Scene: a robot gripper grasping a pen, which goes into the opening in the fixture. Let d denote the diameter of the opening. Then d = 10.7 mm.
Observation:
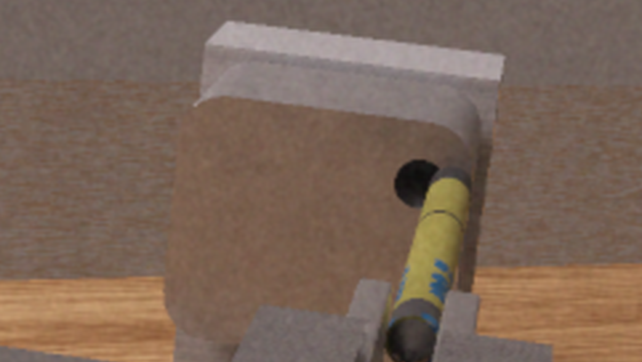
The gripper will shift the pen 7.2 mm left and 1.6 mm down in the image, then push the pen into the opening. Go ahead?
Yes. It's already straight, so go ahead.
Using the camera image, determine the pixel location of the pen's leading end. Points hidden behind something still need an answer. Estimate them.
[451, 186]
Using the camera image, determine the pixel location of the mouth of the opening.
[419, 184]
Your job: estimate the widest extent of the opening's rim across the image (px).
51 px
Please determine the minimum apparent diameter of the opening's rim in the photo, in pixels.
49 px
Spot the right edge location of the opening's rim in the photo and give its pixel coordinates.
[444, 185]
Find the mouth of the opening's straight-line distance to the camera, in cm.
49.0 cm
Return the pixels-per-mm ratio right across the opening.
4.8
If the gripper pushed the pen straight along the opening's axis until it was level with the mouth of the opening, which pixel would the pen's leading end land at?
[453, 178]
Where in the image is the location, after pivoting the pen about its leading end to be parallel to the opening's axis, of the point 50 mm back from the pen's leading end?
[437, 243]
